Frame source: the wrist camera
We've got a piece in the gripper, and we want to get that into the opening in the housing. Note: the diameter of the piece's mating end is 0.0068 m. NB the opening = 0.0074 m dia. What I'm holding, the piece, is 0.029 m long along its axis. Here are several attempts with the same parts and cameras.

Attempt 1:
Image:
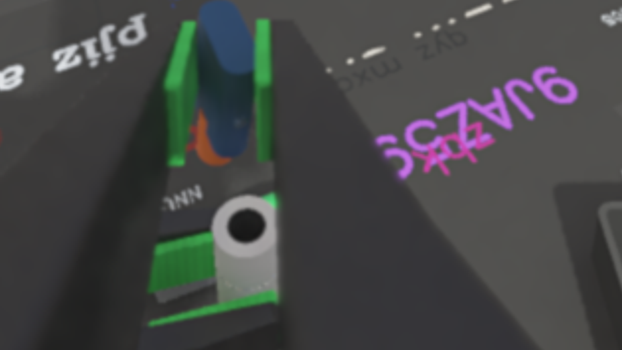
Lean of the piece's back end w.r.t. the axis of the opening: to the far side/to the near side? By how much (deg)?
Near side, 9 degrees
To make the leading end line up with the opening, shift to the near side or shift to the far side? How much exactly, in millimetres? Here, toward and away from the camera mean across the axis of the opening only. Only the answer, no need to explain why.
Near side, 0.8 mm
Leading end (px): (216, 148)
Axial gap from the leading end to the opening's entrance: 19.7 mm

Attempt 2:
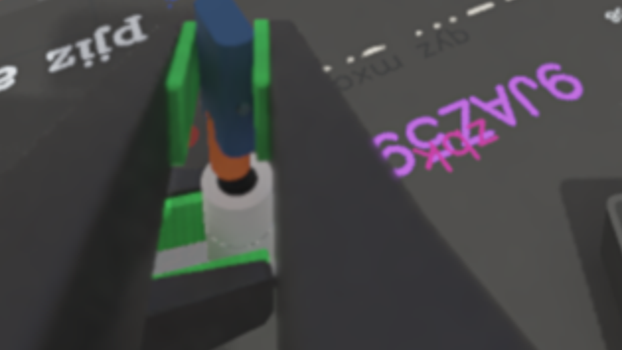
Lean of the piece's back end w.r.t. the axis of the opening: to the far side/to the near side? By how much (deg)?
Far side, 2 degrees
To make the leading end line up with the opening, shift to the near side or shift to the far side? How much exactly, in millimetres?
Far side, 3.3 mm
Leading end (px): (230, 164)
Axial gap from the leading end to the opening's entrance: 7.3 mm

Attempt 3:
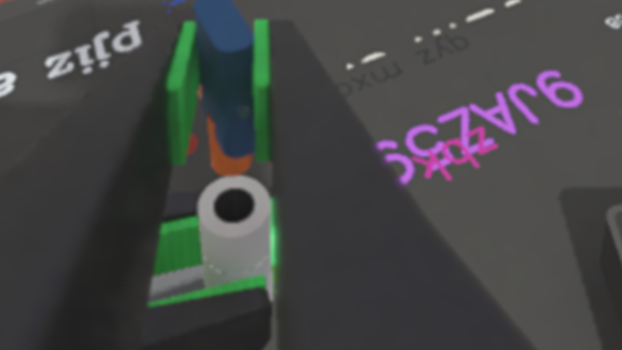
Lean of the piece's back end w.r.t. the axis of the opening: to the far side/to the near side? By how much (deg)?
0 degrees
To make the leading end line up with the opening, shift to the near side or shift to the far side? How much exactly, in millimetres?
Near side, 0.1 mm
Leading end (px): (231, 161)
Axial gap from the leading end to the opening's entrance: 10.4 mm

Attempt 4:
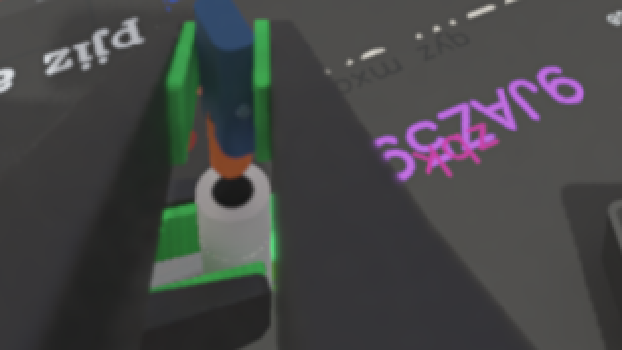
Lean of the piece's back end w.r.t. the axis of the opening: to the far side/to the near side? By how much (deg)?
0 degrees
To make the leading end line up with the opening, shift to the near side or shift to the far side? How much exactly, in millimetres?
0.0 mm
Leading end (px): (231, 161)
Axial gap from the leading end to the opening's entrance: 6.7 mm
